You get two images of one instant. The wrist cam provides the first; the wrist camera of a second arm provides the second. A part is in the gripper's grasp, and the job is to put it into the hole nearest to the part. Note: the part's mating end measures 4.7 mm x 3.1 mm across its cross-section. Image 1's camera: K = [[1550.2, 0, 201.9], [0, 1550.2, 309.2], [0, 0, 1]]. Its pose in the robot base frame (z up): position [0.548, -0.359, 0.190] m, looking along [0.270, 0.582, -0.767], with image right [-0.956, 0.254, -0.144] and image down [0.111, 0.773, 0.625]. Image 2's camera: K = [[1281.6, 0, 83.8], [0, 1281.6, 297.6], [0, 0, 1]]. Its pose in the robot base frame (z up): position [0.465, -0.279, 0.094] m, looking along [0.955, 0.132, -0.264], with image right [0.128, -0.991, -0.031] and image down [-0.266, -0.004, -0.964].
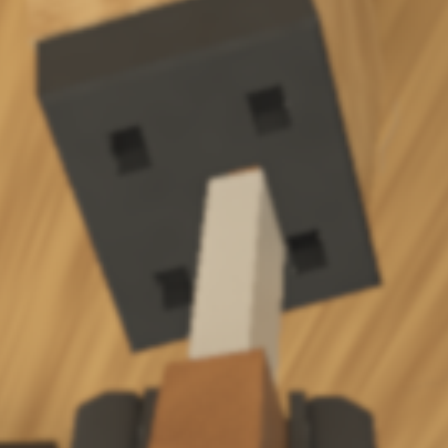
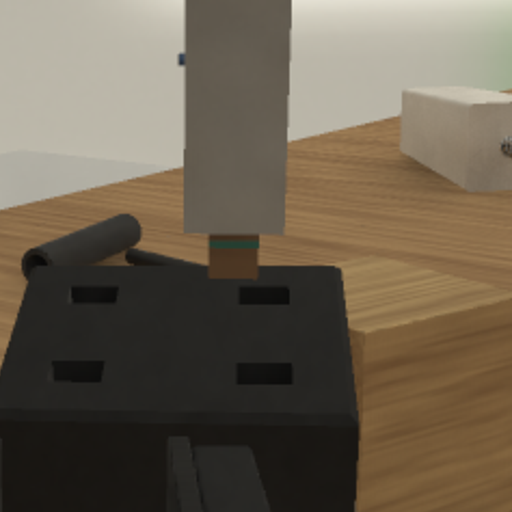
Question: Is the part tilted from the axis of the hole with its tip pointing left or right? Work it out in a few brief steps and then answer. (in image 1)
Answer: Tip at (249, 188)
30 mm back along its center line: (233, 379)
If it were straight, that would be at (294, 371)
The difference has a component of 60.5 px left
At about 11.86 px/mm, that's 60.5 / 11.86 = 5.1 mm
Its back end leans asin(5.1 / 30) = 10° that way, so its tip points right
=> right
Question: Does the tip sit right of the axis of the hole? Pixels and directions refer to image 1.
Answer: no
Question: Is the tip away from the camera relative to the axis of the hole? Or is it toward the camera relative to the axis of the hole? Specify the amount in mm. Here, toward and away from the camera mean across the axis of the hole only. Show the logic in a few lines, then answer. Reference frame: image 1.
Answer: Image 1: tip at (249, 188), hole at (269, 110)
Image 2: tip at (233, 273), hole at (264, 373)
Let g be the gap along the axis, d the offset away from image 1's camera, and s the offset to the right in image 1
s ≈ -3.9 mm
In image 1 it looks 6.9 mm out along the axis: 0.49 g + 0.87 d + 0.02 s = 6.9
In image 2 it looks 9.5 mm out along the axis: 0.84 g - 0.55 s = 9.5
Solving: g = 8.8 mm, d = 3.1 mm
=> 3.1 mm away
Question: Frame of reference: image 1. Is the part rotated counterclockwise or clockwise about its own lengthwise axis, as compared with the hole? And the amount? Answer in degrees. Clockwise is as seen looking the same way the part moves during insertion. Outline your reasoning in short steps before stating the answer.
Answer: Across its tip, its midline runs from (234, 191) to (264, 185)
Matched to the hole, that would run from (234, 191) to (264, 186)
So it's rolled about 0°
=> 0 degrees
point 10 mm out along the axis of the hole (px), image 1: (283, 159)
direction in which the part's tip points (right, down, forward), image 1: [0.07, -0.60, 0.80]
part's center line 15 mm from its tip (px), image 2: (236, 119)
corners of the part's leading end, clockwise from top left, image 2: (209, 268), (257, 268), (257, 279), (208, 278)
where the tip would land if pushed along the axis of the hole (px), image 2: (233, 350)
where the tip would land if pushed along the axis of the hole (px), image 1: (239, 145)
